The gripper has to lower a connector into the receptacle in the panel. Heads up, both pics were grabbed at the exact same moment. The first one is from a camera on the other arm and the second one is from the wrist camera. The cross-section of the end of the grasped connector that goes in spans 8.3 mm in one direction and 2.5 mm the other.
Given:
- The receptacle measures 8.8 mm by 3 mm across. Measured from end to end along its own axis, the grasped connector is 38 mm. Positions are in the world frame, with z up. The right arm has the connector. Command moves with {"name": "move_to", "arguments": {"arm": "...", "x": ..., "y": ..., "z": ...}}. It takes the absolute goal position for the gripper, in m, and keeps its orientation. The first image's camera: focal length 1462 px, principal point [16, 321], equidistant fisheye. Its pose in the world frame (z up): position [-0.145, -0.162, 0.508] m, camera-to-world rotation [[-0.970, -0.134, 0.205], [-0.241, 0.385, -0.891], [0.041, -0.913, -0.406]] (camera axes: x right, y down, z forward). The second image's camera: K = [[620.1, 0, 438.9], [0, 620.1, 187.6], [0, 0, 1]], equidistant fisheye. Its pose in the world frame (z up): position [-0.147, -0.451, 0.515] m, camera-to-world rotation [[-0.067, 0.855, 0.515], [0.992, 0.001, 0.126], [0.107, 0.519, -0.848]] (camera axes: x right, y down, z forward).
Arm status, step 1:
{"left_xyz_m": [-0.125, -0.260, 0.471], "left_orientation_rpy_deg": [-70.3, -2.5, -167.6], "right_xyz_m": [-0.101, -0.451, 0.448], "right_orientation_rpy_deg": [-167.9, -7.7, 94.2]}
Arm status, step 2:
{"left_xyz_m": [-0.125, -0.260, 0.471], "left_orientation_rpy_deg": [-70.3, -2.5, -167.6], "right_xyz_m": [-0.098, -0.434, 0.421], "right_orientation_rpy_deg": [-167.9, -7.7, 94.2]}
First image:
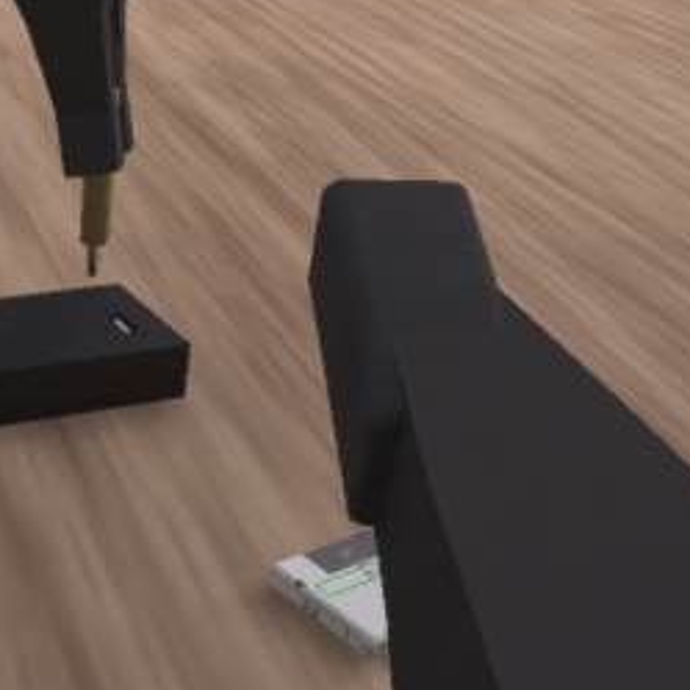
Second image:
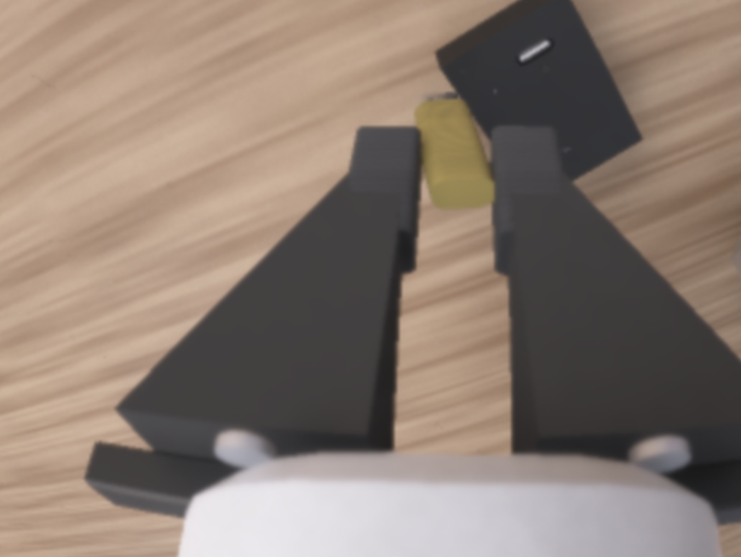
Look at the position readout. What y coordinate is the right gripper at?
-0.434
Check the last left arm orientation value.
[-70.3, -2.5, -167.6]
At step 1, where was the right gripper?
[-0.101, -0.451, 0.448]
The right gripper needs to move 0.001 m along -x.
{"name": "move_to", "arguments": {"arm": "right", "x": -0.099, "y": -0.434, "z": 0.421}}
